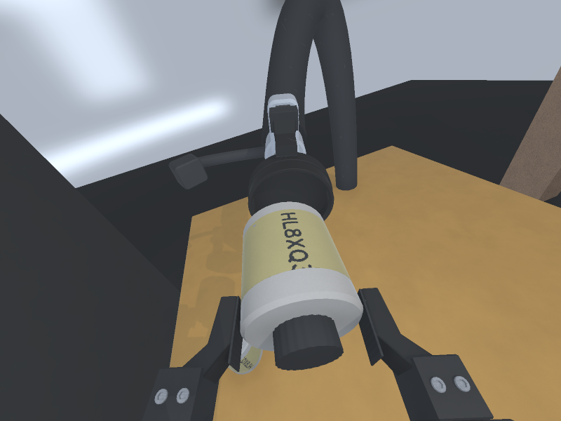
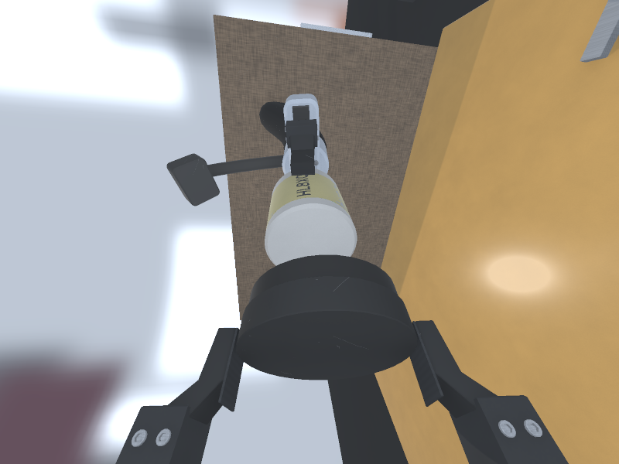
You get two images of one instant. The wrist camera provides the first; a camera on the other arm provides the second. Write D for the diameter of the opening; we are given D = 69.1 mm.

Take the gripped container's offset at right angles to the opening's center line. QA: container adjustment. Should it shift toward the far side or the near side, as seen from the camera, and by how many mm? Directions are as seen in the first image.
Far side, 5 mm
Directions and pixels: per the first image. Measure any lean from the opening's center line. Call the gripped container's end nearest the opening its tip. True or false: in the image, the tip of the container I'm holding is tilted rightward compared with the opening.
False
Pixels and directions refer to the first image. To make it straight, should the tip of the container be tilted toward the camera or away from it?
The tip should be tilted 3° toward the camera.
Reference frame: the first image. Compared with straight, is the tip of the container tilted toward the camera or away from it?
The tip is tilted 3° away from the camera.
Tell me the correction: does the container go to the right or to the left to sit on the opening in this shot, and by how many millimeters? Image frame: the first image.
To the right, 7 millimeters
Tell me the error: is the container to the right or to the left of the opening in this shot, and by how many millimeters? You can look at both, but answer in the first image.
To the left, 7 millimeters
